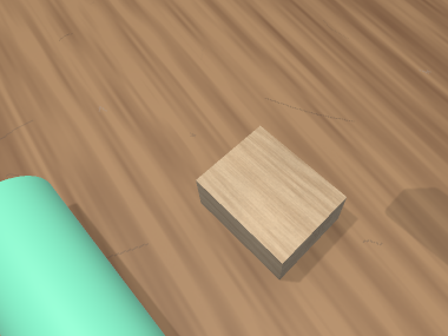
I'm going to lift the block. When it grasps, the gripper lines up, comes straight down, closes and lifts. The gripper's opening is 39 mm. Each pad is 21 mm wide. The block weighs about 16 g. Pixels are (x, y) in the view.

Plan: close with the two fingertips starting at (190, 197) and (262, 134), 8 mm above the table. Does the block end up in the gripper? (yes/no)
yes
